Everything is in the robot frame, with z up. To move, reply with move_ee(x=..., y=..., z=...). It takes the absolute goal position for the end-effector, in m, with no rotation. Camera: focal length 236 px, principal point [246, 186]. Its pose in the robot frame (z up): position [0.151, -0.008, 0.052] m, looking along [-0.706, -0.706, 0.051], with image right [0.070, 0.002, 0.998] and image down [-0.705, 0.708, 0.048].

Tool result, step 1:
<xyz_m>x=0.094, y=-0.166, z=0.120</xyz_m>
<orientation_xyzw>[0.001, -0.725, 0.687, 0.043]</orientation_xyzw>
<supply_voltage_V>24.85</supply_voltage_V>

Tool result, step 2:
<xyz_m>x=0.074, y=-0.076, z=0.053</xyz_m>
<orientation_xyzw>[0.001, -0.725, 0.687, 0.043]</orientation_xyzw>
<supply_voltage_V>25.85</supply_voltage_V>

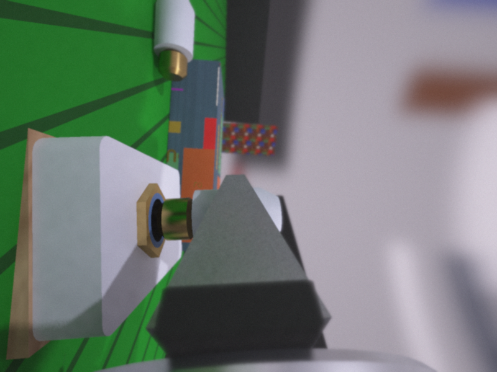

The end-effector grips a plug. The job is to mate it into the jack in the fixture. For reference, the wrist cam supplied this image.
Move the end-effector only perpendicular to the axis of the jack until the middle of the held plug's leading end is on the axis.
move_ee(x=0.074, y=-0.076, z=0.053)
